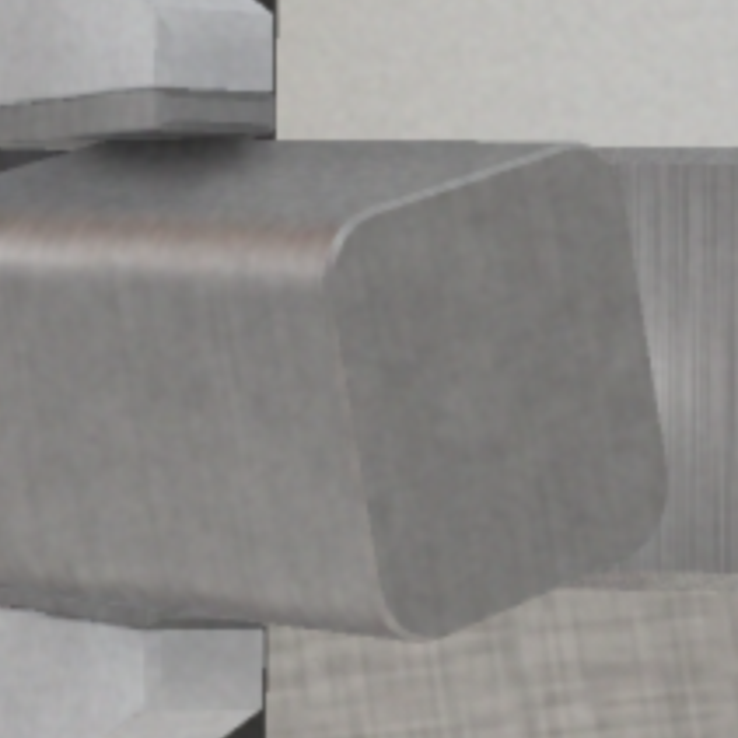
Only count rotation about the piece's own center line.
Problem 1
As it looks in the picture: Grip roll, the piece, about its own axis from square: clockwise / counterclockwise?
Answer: counterclockwise
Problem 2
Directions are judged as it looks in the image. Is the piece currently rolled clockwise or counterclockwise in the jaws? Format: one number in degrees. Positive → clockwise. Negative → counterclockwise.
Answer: -16
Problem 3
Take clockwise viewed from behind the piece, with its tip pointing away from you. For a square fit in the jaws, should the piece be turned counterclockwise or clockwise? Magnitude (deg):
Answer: 16° counterclockwise
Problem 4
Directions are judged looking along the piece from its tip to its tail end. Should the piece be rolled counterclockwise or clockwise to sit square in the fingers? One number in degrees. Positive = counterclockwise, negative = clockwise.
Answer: -16
